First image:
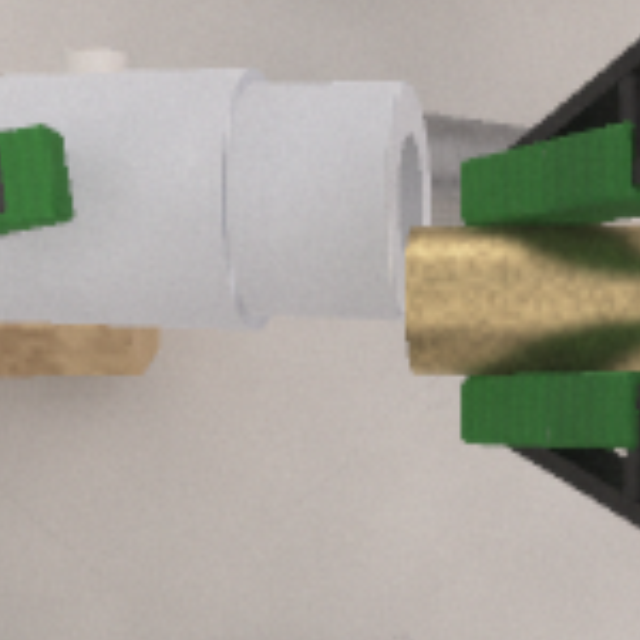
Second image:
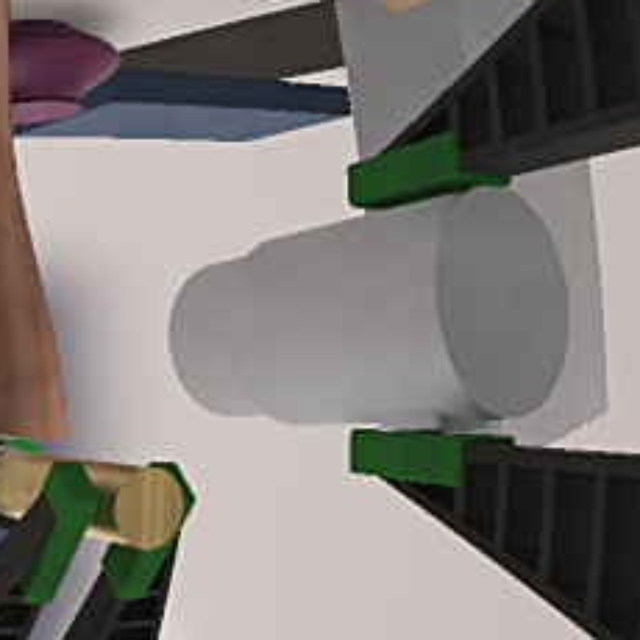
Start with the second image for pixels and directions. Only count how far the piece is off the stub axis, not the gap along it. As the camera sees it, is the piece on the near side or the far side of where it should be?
the far side
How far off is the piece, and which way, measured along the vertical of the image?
27.3 mm toward the top
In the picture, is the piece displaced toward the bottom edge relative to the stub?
No
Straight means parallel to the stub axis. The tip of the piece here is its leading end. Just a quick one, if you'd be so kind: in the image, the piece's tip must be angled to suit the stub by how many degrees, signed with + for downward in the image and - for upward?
-3°
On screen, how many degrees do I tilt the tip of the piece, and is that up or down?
3°, up
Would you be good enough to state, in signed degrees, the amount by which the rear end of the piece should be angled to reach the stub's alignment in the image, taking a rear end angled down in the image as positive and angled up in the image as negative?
+3°
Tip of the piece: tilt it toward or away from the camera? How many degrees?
Away, 2°
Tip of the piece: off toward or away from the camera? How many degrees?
Toward, 2°
